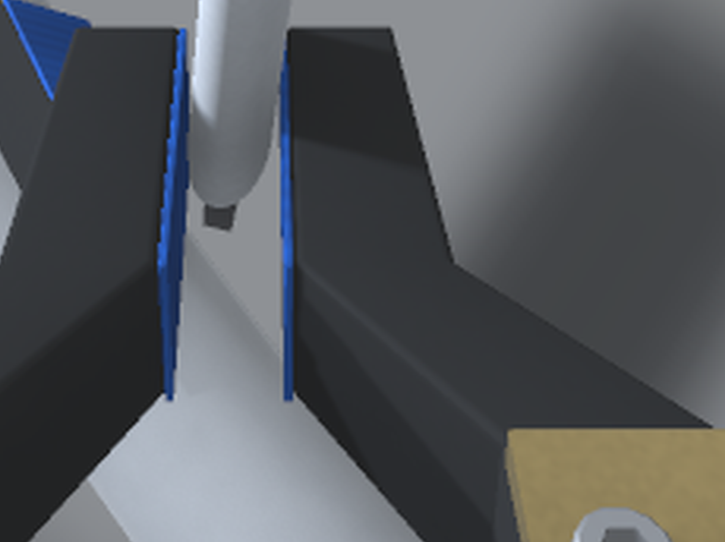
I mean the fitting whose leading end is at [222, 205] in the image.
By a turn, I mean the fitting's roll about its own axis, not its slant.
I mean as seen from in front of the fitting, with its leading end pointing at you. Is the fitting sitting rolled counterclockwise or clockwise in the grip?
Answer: counterclockwise
